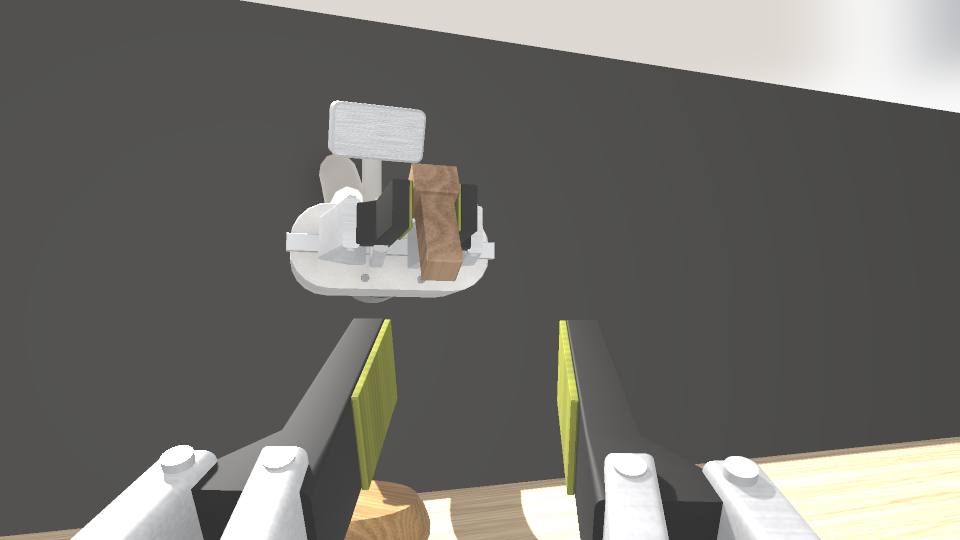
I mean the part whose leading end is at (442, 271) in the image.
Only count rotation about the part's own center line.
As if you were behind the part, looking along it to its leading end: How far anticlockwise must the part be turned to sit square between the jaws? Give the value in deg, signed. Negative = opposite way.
0
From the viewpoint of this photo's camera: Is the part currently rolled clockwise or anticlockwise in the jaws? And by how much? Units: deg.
0°
